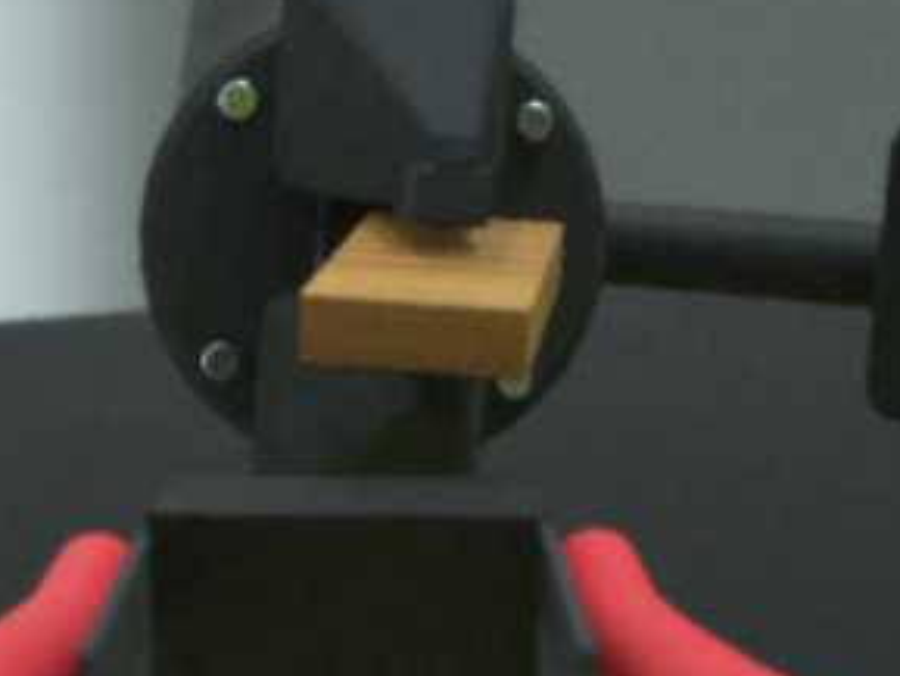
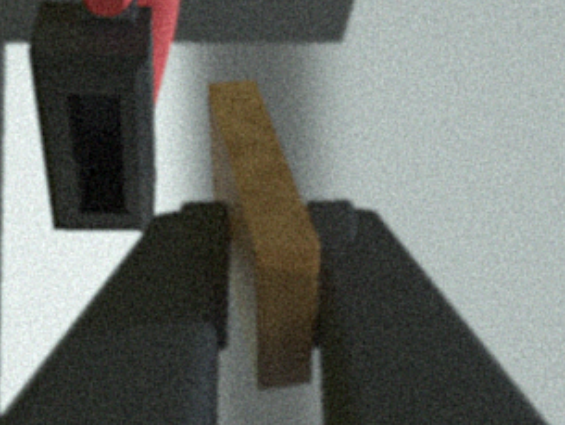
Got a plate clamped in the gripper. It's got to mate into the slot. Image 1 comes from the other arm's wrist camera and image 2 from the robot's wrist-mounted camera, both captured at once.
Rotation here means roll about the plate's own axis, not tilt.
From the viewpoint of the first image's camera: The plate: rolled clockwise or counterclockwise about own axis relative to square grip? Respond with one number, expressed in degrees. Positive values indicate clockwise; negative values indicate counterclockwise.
-1
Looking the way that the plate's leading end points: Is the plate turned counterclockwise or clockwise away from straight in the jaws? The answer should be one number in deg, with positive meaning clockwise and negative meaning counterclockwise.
1
